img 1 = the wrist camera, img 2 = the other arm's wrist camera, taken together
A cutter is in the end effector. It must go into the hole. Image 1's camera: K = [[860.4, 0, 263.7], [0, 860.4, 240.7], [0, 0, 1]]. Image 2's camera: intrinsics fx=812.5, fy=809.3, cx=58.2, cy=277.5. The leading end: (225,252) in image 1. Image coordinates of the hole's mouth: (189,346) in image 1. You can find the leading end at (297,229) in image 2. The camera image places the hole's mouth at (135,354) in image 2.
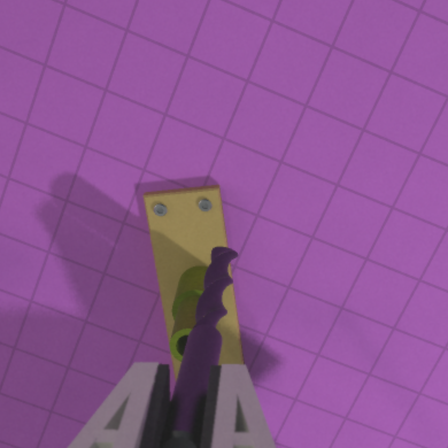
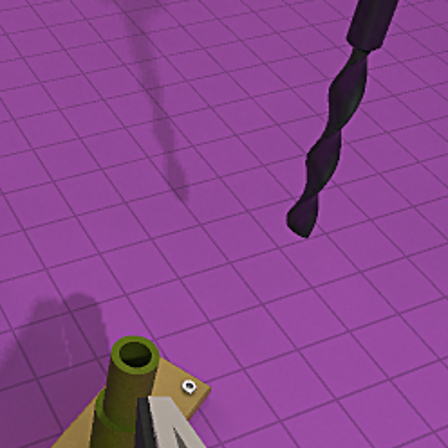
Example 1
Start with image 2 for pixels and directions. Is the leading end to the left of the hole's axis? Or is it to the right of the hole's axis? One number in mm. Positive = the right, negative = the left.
29.8
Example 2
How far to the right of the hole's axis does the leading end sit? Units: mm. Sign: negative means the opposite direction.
29.8
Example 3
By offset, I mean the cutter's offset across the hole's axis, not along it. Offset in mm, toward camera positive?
-33.1 mm
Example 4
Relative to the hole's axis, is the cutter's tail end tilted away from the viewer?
yes
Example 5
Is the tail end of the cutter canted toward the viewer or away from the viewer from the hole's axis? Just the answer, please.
away
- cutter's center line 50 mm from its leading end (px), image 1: (206,335)
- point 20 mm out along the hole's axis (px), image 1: (182,379)
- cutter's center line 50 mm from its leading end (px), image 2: (360,50)
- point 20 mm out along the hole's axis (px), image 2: (145,303)
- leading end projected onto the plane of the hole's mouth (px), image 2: (272,295)
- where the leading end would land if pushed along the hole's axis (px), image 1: (229,219)
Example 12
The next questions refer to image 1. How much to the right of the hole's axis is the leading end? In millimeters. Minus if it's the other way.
5.5
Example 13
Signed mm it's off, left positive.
-5.5 mm
